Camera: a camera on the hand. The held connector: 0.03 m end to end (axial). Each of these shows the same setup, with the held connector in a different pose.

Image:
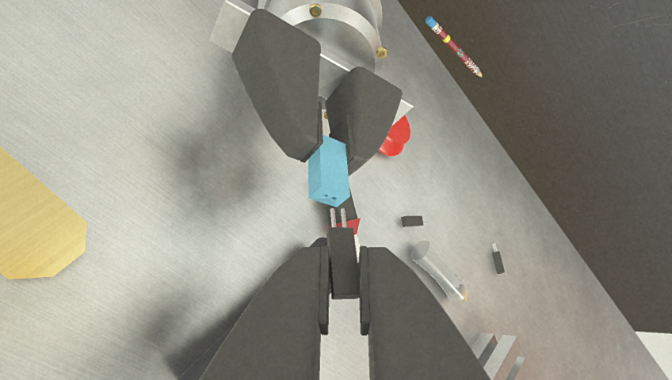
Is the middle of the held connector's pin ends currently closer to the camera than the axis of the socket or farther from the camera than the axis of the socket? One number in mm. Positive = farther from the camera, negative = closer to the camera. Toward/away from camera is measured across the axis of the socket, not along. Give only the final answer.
0.9
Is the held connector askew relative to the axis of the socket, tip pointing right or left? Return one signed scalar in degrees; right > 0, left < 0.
-2
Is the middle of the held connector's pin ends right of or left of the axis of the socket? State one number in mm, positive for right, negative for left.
2.5
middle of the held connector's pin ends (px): (337, 209)
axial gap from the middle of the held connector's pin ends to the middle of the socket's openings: 4.4 mm

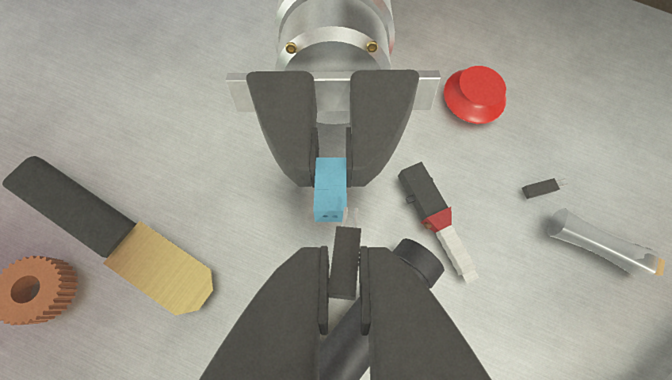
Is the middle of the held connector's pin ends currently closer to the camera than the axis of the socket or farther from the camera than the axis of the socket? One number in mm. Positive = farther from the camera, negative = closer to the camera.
-8.6
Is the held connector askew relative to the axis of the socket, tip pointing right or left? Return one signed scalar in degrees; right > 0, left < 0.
6
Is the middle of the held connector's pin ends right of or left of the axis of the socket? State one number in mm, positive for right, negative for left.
7.2
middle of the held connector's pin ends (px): (351, 208)
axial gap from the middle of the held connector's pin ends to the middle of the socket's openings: 1.5 mm

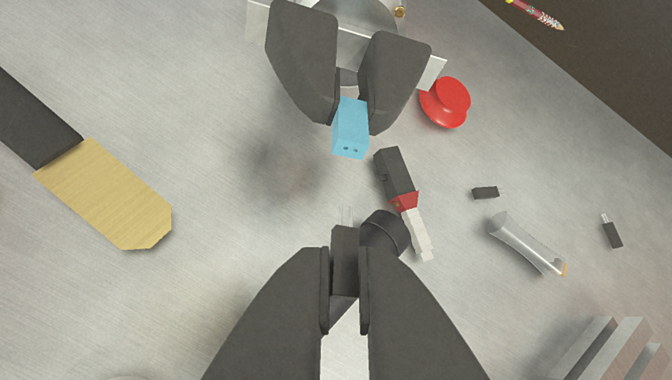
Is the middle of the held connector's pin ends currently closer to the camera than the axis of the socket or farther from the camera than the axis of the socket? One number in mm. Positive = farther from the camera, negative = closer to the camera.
4.6
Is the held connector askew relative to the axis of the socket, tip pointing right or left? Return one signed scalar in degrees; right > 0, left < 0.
2
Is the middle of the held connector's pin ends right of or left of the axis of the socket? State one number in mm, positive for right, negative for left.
-1.8
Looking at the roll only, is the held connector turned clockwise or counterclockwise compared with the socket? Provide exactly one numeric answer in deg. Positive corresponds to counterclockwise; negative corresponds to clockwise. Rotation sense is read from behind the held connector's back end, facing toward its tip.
-2
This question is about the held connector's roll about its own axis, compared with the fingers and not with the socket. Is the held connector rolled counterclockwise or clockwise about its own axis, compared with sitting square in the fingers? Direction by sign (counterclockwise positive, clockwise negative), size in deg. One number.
-20
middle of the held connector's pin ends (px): (346, 206)
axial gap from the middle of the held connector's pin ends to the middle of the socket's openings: 21.3 mm

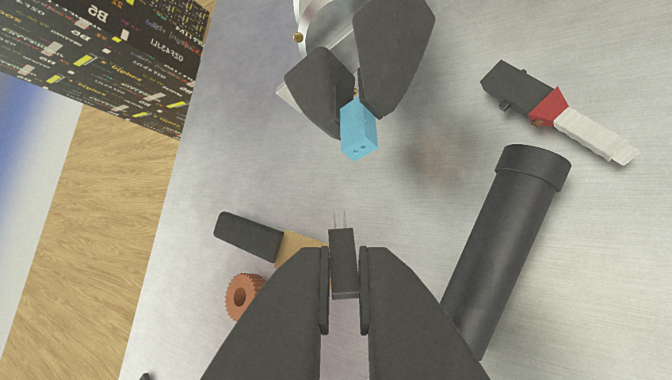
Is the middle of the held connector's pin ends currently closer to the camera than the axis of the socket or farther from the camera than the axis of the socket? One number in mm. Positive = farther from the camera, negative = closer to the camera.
2.5
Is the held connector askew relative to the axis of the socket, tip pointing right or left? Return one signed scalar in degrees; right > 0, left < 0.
-4
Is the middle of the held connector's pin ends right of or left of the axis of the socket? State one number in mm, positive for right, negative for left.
-8.1
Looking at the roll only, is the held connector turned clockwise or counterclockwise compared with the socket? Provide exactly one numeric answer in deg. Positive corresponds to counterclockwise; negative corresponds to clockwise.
-40
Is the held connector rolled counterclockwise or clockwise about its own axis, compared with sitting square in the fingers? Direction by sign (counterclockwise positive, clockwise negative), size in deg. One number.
0
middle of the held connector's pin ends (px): (338, 211)
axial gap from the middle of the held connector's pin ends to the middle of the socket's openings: 25.6 mm

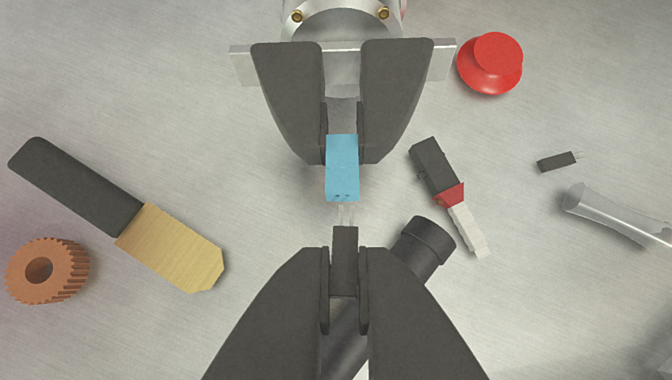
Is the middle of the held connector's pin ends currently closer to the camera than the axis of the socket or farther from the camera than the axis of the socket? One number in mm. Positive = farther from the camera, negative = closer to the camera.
-3.2
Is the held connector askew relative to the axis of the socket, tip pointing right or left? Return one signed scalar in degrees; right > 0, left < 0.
3
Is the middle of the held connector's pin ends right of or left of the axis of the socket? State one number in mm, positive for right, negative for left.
1.4
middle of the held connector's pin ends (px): (346, 205)
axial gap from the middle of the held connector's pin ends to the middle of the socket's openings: 5.3 mm

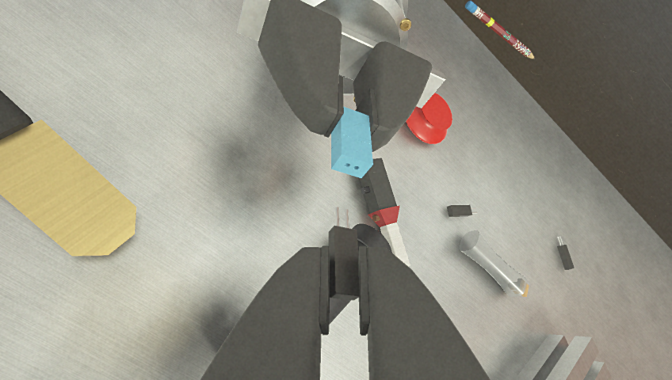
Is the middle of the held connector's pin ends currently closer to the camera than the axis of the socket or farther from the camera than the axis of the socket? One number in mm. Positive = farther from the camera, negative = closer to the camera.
8.5
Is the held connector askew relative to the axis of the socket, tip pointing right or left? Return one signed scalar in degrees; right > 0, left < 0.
-1
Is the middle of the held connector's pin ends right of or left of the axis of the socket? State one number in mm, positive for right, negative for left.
-3.8
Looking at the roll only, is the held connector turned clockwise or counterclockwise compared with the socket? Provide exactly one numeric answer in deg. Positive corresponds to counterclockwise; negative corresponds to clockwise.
1
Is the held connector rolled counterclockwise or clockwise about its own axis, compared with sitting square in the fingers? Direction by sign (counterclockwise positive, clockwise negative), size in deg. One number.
-25
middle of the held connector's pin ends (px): (341, 209)
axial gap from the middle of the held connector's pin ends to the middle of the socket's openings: 11.2 mm
